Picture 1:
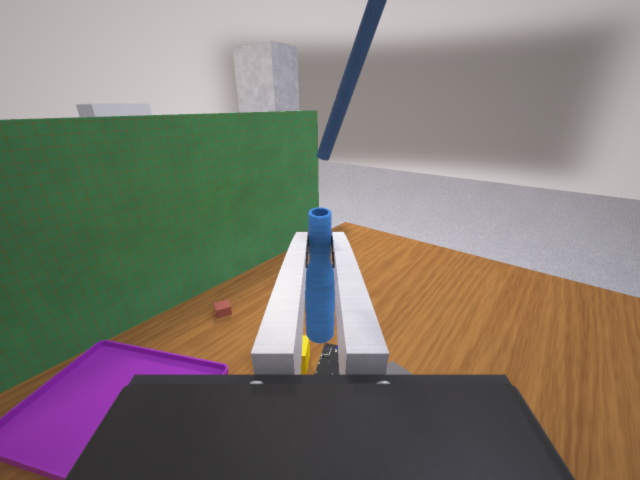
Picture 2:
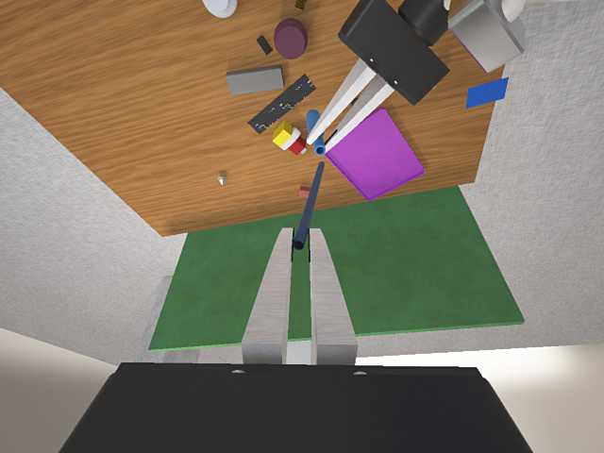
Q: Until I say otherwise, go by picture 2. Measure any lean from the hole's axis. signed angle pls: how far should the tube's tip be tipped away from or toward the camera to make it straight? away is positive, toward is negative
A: -17°
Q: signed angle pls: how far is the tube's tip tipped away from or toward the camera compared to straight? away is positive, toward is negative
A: +17°
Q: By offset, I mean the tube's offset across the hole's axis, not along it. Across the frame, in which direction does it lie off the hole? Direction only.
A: left
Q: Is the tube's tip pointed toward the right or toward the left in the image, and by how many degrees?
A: Toward the right, 8°
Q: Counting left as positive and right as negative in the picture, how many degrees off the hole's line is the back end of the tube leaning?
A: 8°
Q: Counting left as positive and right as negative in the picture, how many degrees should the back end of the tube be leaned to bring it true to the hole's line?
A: -8°
